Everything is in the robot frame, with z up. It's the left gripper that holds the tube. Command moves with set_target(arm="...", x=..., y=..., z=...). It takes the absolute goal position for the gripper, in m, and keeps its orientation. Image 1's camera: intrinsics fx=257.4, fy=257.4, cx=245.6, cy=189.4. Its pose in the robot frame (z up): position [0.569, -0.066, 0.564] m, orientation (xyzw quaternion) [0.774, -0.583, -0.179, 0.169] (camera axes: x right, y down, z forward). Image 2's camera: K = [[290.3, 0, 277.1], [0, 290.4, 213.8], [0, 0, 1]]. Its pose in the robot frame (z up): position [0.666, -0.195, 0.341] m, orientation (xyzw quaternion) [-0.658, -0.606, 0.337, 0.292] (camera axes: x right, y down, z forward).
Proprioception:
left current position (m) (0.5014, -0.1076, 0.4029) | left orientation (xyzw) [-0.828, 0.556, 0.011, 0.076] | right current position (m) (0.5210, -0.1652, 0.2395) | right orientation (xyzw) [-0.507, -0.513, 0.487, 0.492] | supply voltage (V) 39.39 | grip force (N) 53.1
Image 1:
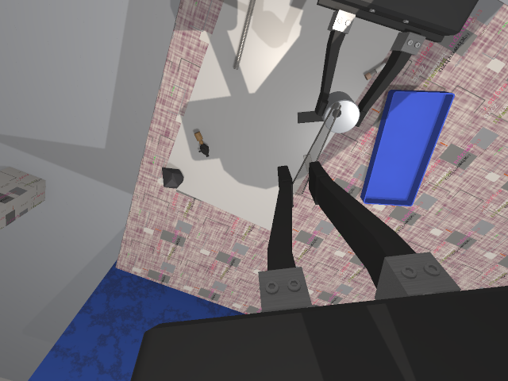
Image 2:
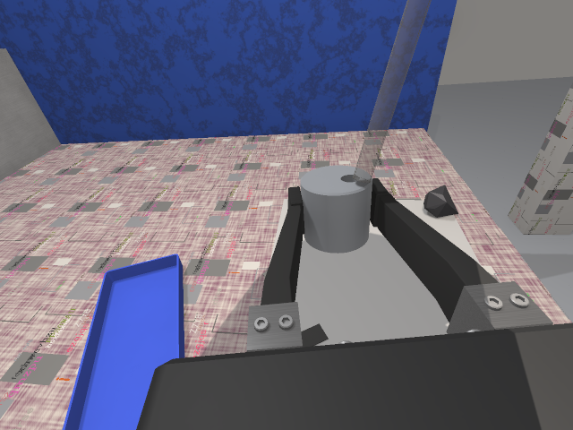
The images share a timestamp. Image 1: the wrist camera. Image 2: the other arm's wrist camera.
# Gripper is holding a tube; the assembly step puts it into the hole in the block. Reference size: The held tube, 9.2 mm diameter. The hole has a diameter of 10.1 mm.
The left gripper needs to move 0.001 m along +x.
set_target(arm="left", x=0.5024, y=-0.1076, z=0.4029)
